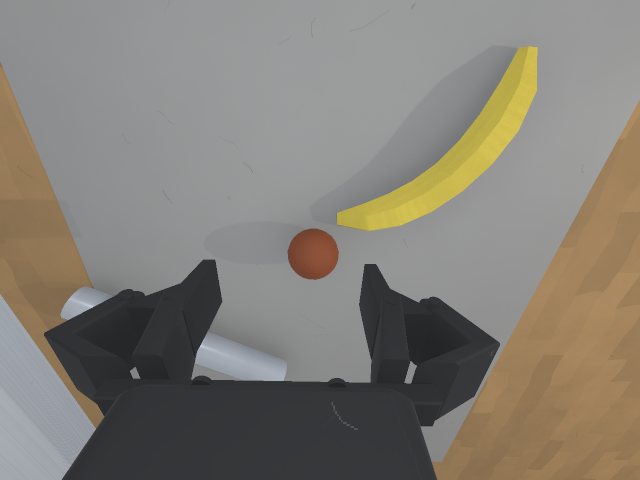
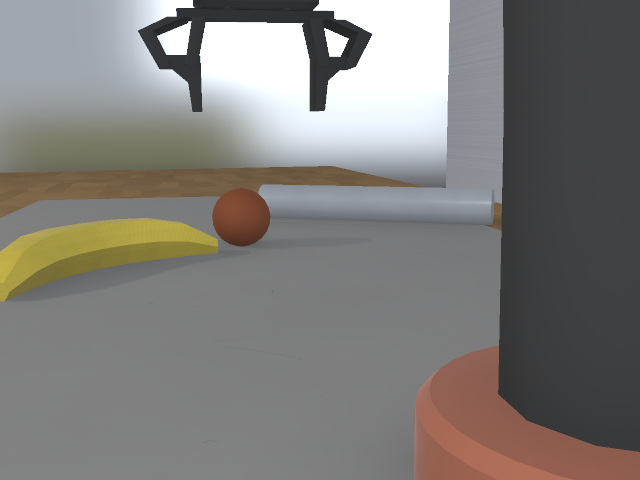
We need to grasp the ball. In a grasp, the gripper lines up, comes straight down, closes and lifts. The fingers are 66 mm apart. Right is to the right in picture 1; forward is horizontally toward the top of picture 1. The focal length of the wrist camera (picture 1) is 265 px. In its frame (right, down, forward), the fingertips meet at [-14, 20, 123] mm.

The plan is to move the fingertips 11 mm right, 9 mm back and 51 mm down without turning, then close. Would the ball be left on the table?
Yes.

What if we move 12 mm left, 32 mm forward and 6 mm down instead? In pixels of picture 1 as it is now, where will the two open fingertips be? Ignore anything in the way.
[183, 212] and [338, 217]

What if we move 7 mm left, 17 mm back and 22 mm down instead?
[224, 283] and [341, 286]

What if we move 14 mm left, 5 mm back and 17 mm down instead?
[204, 269] and [330, 273]

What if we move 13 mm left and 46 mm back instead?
[209, 351] and [331, 353]

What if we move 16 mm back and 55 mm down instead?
[250, 251] and [348, 254]

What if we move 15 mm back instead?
[224, 307] and [359, 310]
